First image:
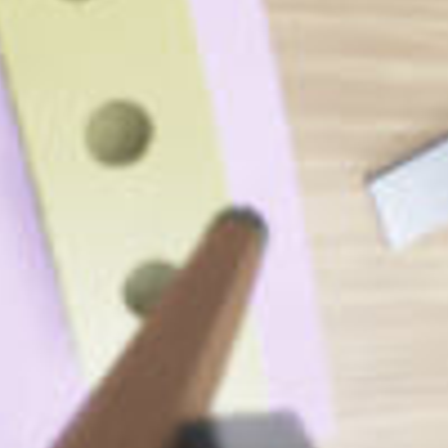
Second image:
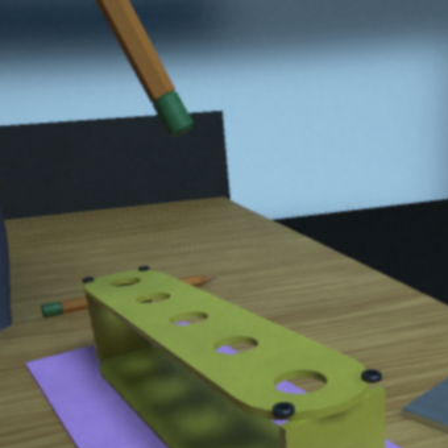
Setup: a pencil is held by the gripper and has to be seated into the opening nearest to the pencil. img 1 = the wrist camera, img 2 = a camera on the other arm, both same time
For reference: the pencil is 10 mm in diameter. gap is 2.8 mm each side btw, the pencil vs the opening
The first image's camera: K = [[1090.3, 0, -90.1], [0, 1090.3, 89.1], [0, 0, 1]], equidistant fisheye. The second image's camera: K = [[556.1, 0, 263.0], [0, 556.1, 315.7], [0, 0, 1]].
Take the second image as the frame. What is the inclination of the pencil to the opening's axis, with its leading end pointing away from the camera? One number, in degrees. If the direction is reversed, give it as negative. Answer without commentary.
-5

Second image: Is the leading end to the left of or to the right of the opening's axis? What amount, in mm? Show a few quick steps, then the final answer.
Leading end at (182, 132), opening at (188, 318)
Gap along the axis ≈ 70.0 mm
Pushed straight in, it lands at (203, 315)
Its miss has a component of 14.6 px to the right
Scale that way ≈ 2.52 px/mm
Offset = 14.6 / 2.52 = 5.8 mm
=> 5.8 mm right

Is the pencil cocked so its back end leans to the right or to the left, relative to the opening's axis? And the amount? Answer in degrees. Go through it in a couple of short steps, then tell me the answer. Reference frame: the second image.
Leading end at (182, 132)
30 mm back along its center line: (139, 50)
If it were straight, that would be at (172, 40)
The difference has a component of 34.4 px to the left
At about 2.94 px/mm, that's 34.4 / 2.94 = 11.7 mm
Its back end leans asin(11.7 / 30) = 23° that way, so its leading end points to the right
=> 23° left
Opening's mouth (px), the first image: (119, 133)
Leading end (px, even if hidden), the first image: (239, 234)
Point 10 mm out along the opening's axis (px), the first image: (128, 145)
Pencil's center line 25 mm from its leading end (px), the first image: (223, 266)
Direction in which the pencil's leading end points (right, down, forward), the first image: [0.37, -0.04, 0.93]
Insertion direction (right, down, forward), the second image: [0.07, 0.94, 0.33]
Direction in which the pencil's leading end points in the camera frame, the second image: [0.46, 0.84, 0.28]
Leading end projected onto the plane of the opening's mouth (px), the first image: (146, 131)
